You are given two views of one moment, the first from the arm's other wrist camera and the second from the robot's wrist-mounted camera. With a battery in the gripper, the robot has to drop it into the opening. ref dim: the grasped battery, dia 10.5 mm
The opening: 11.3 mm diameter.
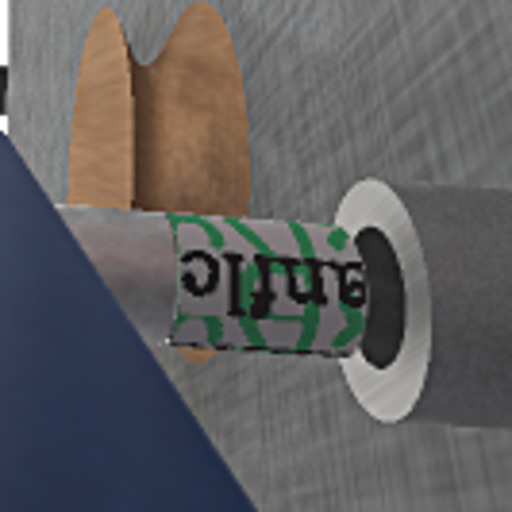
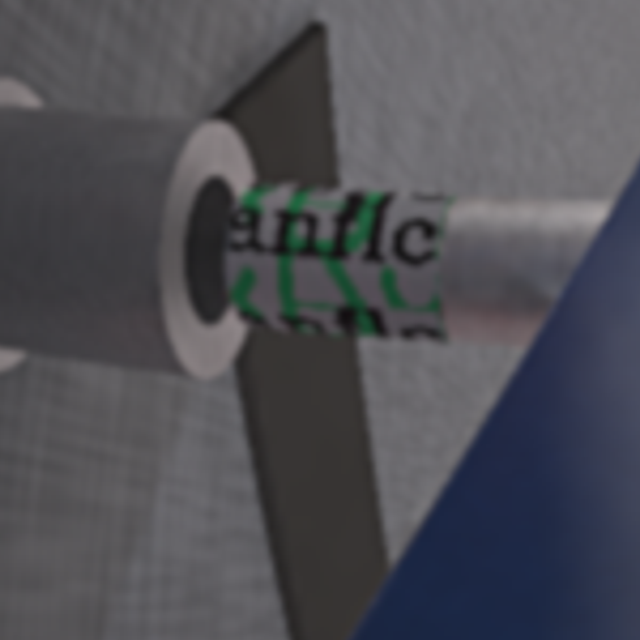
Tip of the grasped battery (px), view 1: (342, 290)
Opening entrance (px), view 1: (373, 296)
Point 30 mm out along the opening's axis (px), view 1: (19, 270)
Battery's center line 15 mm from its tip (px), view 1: (166, 277)
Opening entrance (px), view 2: (214, 250)
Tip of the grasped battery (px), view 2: (248, 254)
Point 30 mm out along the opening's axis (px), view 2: (625, 275)
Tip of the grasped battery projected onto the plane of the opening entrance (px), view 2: (215, 251)
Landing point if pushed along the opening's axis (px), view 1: (373, 292)

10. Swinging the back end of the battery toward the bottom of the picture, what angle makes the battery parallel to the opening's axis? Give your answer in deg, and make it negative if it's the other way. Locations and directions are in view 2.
0

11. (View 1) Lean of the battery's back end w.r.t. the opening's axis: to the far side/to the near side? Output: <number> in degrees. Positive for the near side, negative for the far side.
0
